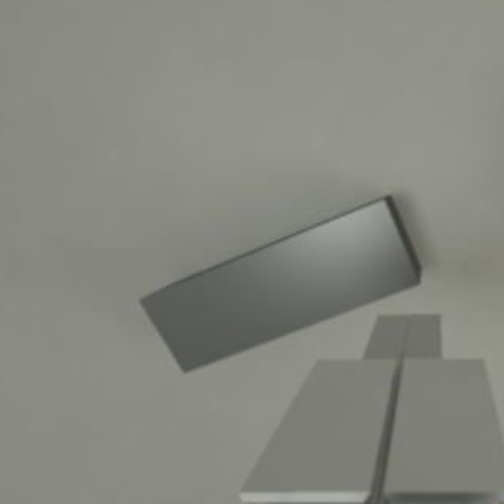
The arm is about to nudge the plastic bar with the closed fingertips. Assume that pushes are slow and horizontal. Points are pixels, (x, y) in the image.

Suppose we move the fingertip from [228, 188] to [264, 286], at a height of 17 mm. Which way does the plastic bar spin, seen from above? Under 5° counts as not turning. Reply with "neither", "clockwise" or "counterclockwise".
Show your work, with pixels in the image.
In the image, it goes mostly down.
The center of mass is at [288, 283].
The push's line passes left of the center of mass.
Pushing down, left of the center of mass, turns it counterclockwise.
Answer: counterclockwise
